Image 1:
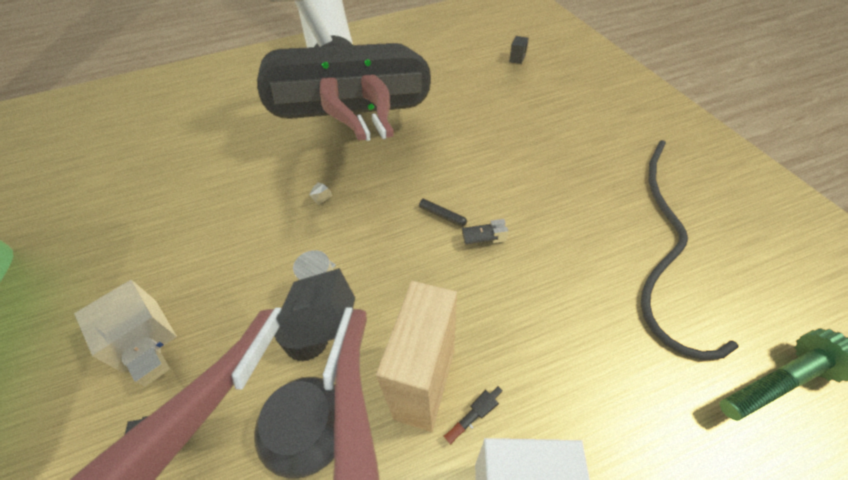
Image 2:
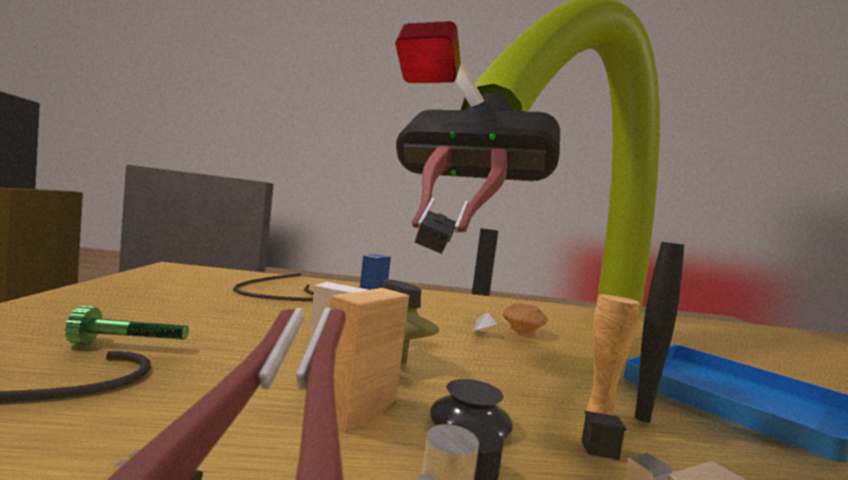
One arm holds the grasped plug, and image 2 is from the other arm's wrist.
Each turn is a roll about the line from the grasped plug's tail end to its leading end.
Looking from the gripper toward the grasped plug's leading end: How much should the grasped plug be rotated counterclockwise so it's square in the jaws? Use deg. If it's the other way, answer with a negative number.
-19
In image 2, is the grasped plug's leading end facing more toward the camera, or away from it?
Toward
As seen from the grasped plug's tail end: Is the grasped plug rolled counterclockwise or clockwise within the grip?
Counterclockwise
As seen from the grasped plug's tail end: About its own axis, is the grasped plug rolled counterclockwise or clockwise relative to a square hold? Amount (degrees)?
19° counterclockwise
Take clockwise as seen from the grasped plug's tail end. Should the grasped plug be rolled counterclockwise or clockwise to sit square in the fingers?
Clockwise
